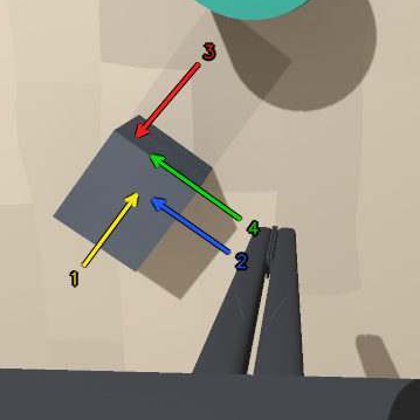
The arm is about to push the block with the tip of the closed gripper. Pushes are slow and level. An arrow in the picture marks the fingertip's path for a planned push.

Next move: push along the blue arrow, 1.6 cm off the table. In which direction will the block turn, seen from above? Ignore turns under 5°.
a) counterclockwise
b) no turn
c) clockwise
b
